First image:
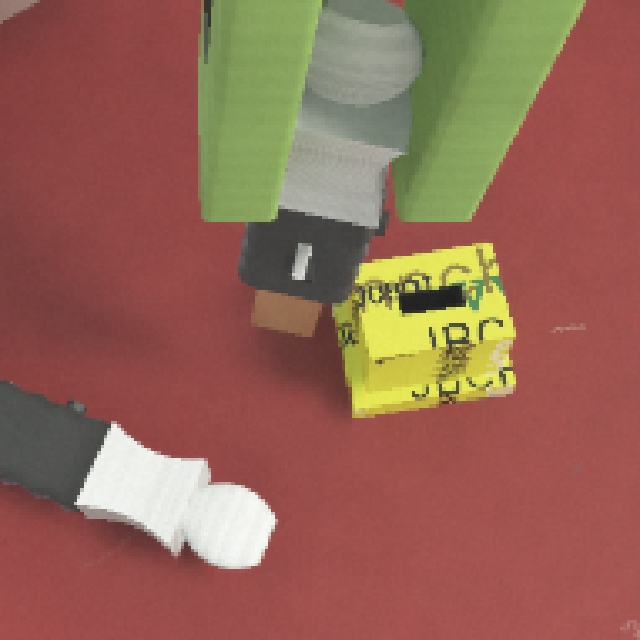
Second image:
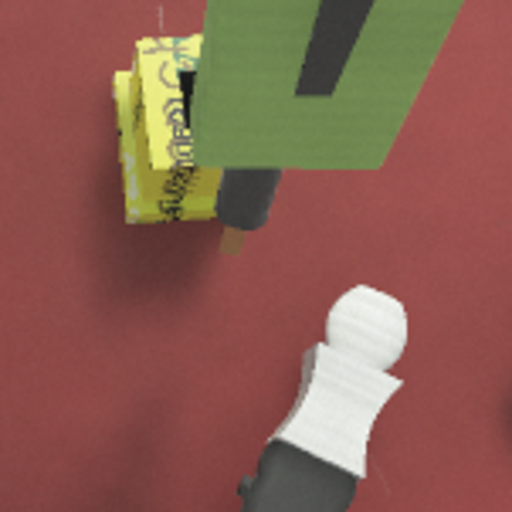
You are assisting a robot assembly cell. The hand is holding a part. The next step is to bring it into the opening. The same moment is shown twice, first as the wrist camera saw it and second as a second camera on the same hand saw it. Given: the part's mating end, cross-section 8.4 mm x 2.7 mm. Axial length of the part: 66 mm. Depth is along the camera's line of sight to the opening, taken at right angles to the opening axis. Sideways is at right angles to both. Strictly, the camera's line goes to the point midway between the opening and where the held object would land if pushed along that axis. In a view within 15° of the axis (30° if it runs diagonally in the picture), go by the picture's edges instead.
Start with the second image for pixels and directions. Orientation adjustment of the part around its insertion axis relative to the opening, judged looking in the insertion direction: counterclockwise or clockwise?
counterclockwise

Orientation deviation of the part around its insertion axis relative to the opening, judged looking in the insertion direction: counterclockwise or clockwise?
clockwise

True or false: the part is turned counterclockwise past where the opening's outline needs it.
False

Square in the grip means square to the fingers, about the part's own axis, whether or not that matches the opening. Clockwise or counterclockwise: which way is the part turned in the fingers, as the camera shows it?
clockwise

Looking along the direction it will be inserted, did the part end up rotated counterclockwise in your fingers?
No

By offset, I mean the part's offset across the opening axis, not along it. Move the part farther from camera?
Yes

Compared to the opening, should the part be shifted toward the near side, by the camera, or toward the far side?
Toward the far side, 17 mm.

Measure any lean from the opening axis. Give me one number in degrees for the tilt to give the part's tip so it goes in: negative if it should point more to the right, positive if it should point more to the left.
+5.7°

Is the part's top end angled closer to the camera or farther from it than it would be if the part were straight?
It's angled farther from the camera.

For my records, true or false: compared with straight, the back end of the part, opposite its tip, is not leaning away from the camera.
False

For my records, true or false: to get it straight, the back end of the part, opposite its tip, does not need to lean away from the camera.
True

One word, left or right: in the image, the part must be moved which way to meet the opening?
left

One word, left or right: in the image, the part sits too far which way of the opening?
right

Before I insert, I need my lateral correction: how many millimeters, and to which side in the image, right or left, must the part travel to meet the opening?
13 mm, left
